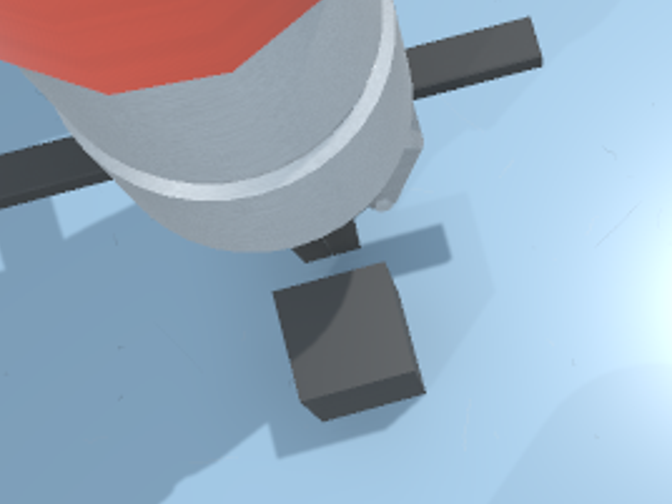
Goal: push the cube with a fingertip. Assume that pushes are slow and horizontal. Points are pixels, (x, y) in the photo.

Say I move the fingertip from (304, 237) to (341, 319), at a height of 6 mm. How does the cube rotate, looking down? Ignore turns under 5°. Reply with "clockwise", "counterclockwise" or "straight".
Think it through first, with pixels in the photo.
In the photo, it goes mostly down.
The center of mass is at (352, 344). Projected to the push's height, it's at (357, 352).
The push's line passes through the center of mass.
Pushing down, through the center of mass, slides it with almost no turn.
Answer: straight
